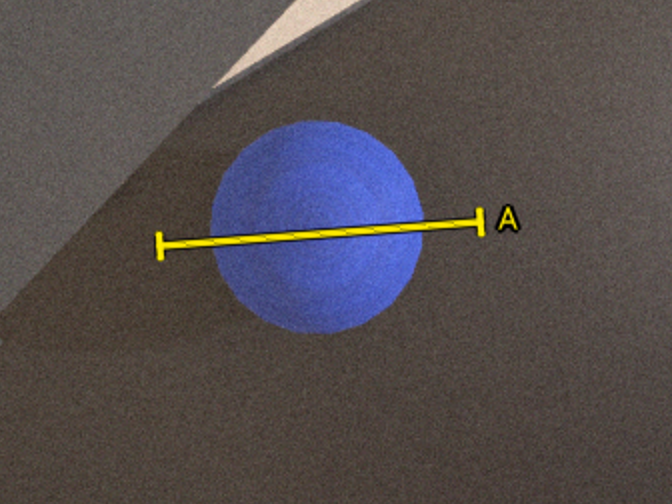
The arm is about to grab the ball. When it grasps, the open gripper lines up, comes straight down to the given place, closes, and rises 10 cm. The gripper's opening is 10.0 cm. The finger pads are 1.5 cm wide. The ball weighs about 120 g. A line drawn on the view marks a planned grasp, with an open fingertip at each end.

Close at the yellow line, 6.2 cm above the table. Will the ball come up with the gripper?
No.
